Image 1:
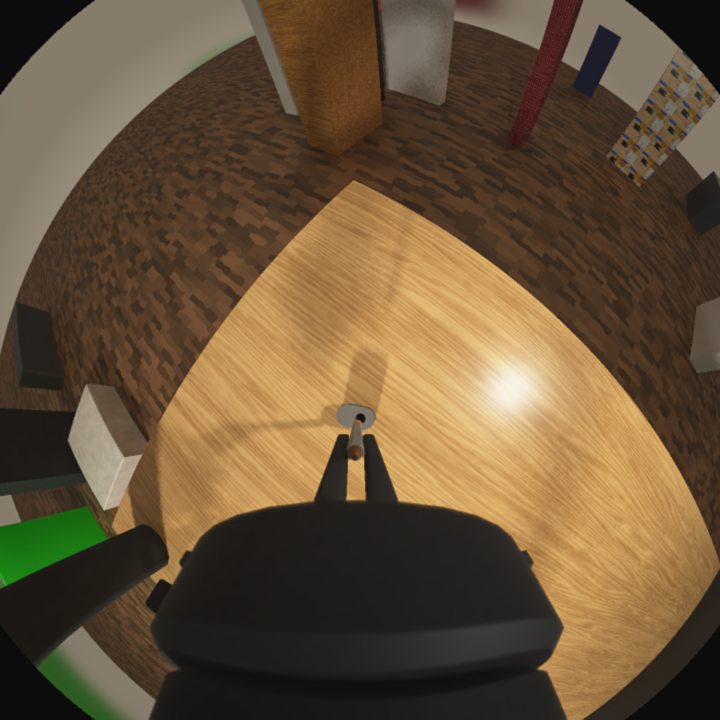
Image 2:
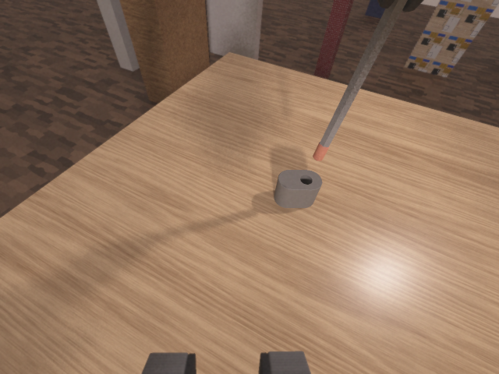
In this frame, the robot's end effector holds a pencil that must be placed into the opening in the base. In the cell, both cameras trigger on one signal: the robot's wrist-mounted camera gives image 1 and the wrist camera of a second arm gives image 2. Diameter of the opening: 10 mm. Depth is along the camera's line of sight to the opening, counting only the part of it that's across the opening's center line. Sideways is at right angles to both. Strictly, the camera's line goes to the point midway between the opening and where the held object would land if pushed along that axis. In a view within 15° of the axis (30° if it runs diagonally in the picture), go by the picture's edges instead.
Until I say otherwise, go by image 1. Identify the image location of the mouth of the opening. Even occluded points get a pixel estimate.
[360, 418]
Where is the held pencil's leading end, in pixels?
[357, 424]
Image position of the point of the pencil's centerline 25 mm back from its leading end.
[357, 427]
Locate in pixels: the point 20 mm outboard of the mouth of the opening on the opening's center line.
[358, 420]
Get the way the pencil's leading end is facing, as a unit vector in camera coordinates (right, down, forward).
[0.00, 0.14, 0.99]
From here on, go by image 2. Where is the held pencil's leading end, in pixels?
[317, 158]
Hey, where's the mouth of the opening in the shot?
[306, 179]
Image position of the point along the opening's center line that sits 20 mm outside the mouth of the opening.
[312, 162]
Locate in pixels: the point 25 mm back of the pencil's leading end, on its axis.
[331, 129]
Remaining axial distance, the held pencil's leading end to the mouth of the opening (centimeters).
2.72 cm
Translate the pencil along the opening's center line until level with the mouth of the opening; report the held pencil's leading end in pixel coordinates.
[307, 182]
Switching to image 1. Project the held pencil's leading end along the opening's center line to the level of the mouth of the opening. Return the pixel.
[360, 421]
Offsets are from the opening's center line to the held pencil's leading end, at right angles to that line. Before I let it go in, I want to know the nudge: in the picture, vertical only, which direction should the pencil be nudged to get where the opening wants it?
Up
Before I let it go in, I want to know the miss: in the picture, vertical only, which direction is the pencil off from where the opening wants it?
Down
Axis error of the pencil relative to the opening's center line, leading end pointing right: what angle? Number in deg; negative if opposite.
-6
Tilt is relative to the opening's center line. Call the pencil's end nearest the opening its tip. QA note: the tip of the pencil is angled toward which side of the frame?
Left
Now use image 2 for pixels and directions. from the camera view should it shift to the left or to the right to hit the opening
to the left
